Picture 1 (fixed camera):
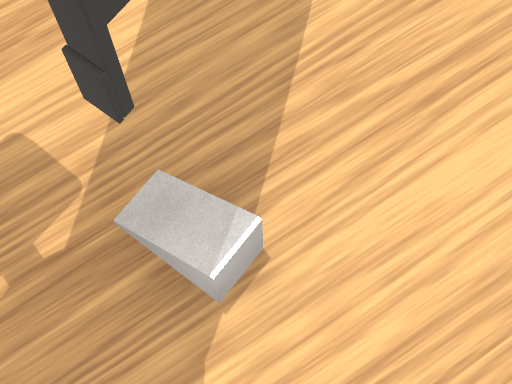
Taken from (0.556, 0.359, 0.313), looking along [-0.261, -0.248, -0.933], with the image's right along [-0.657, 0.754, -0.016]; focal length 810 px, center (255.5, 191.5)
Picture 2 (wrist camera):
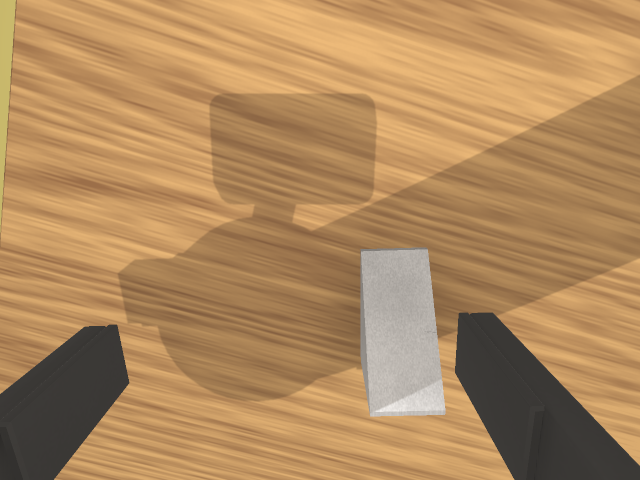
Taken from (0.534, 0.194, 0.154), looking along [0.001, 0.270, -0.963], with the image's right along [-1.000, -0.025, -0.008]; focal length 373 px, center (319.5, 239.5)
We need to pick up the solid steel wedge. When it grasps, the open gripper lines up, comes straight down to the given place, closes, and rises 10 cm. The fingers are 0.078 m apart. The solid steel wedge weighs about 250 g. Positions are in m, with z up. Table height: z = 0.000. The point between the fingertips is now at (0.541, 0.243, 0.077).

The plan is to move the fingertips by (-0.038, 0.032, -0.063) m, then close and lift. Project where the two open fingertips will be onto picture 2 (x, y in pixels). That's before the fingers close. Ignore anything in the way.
(299, 339) and (484, 333)

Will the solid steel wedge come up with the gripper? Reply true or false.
true

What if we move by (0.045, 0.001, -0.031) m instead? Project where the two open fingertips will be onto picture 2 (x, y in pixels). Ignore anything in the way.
(32, 298) and (277, 289)

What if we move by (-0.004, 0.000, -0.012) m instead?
(164, 328) and (456, 318)

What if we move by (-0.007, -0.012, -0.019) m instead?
(180, 278) and (463, 267)

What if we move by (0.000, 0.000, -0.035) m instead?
(179, 293) and (418, 284)

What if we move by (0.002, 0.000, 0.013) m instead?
(84, 388) and (468, 375)

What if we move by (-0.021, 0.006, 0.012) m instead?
(198, 415) and (573, 404)

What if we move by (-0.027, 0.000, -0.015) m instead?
(248, 325) and (534, 315)

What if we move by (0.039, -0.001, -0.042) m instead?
(74, 279) and (300, 270)
